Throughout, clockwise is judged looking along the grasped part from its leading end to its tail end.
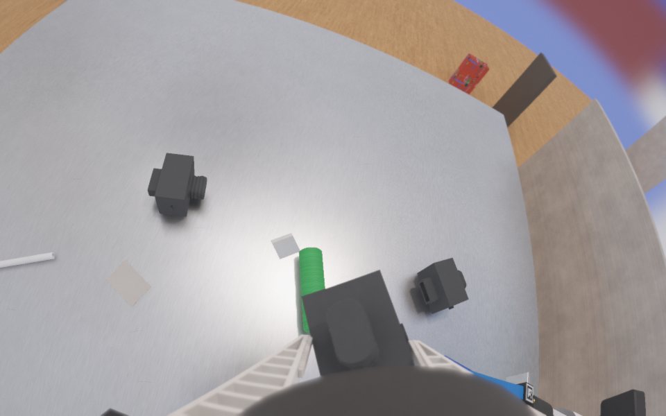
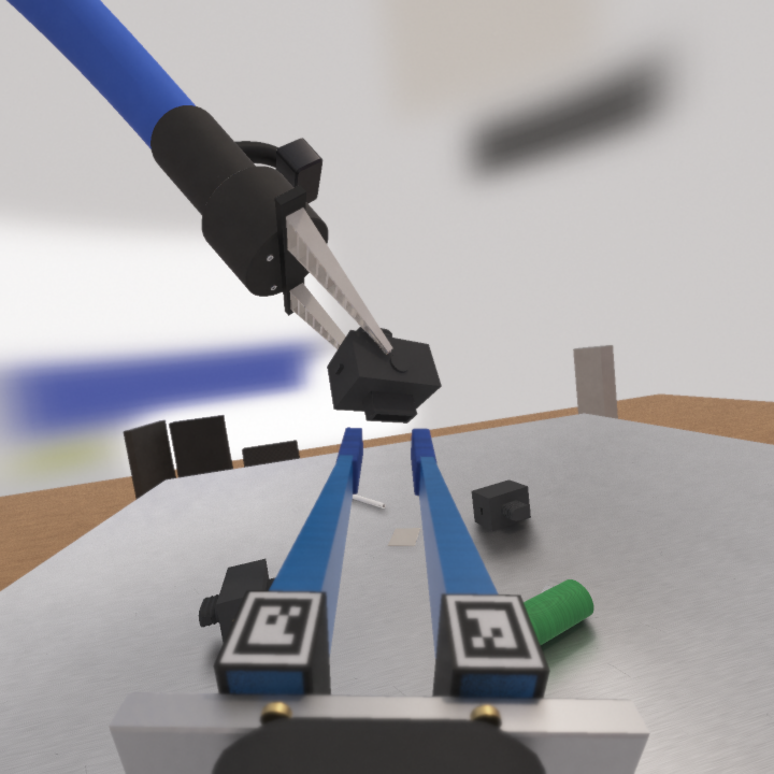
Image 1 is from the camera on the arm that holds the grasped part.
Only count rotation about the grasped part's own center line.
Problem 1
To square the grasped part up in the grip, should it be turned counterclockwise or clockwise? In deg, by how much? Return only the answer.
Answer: Counterclockwise, 18.9°
